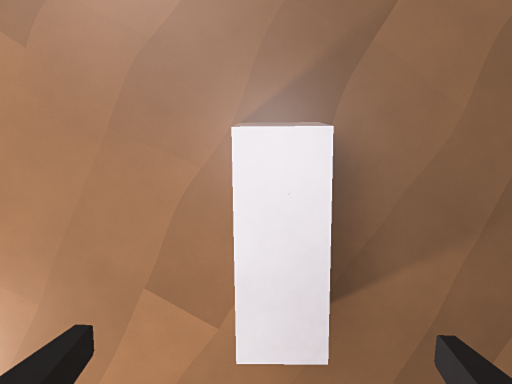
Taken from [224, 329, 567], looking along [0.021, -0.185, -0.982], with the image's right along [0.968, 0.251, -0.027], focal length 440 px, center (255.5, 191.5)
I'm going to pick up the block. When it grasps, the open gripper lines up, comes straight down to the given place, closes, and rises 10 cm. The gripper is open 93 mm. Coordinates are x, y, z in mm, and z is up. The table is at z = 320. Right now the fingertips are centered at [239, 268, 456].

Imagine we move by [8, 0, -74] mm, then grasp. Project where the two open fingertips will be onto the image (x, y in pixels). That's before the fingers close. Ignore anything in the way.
[177, 257] and [390, 263]

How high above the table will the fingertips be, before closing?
62 mm

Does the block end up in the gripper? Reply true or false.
false

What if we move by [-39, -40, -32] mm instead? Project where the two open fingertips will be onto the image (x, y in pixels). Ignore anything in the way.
[1, 365] and [259, 373]

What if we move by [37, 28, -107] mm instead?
[257, 197] and [444, 201]
